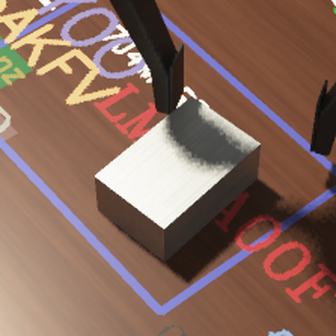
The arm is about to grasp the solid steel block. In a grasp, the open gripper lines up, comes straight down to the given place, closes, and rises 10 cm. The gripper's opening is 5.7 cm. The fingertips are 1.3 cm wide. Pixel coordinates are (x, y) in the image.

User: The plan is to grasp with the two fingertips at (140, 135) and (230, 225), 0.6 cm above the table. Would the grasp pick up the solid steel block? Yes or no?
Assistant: Yes
